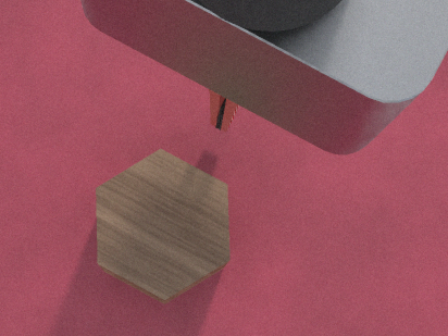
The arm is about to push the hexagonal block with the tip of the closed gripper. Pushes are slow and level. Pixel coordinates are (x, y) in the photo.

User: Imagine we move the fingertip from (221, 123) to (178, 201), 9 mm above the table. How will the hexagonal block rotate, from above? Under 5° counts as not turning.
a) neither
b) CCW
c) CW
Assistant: a
